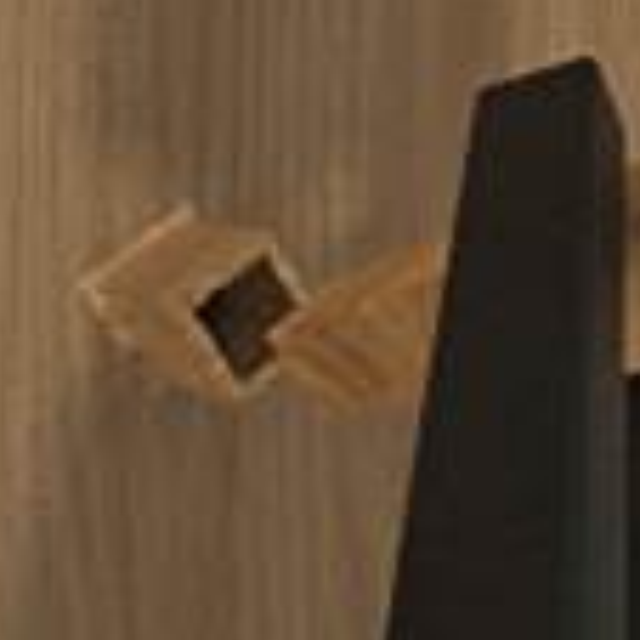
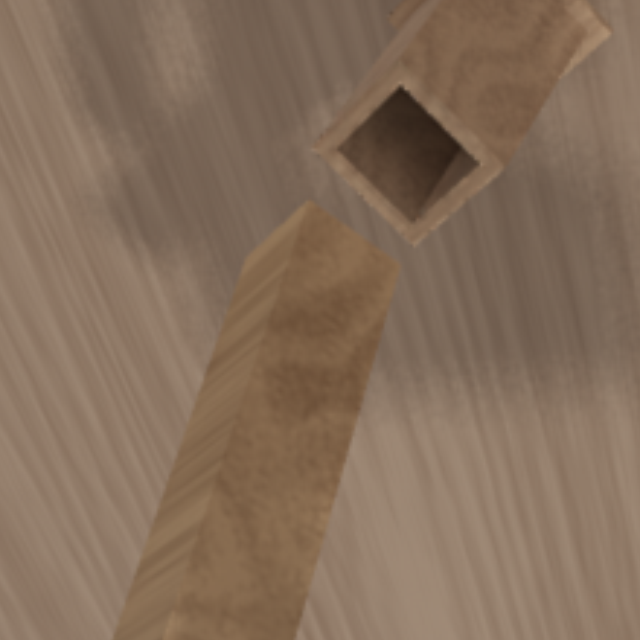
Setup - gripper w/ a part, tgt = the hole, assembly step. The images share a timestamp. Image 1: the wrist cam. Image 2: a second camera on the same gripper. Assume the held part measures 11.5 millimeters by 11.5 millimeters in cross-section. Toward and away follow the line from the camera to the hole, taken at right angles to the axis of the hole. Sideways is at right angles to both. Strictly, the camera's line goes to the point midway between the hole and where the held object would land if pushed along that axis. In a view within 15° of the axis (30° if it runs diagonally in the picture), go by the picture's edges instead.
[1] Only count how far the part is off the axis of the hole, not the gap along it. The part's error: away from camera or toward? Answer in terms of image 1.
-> Away from the camera.

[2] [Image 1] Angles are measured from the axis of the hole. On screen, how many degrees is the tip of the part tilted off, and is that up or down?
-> 10°, down

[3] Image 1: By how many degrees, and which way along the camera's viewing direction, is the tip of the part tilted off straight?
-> 9° away from the camera
